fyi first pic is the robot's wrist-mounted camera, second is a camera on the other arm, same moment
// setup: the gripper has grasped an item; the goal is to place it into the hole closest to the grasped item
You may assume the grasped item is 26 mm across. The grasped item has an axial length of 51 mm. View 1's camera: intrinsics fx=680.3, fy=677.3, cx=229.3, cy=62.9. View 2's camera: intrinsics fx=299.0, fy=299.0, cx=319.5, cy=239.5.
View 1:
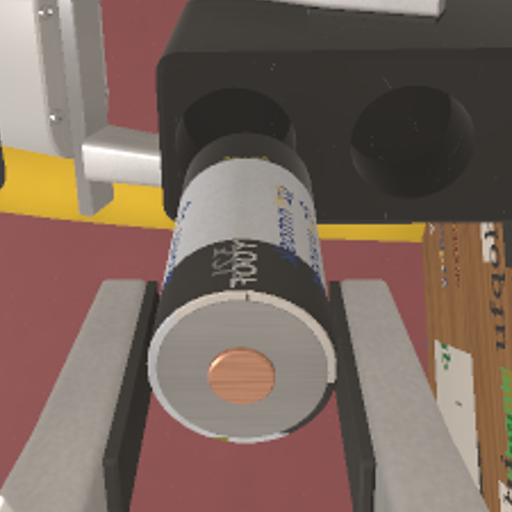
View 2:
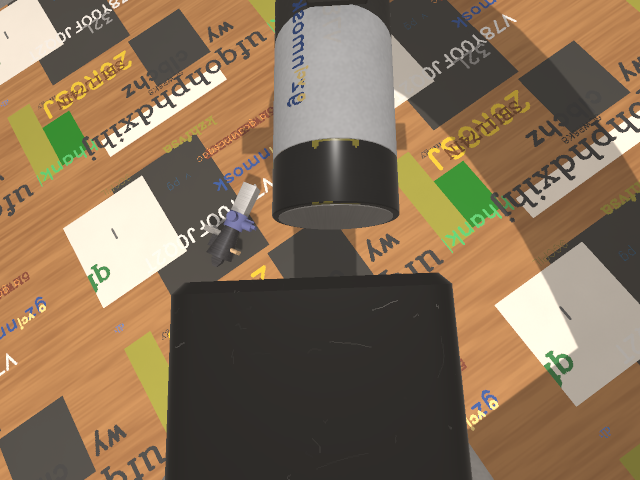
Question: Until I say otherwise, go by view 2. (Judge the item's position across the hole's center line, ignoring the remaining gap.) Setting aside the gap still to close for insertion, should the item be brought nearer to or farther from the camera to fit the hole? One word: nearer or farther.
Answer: nearer
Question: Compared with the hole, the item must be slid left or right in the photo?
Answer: Left
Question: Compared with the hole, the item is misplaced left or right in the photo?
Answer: Right
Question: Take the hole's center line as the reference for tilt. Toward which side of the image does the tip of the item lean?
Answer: Left
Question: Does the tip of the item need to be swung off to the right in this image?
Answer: Yes.
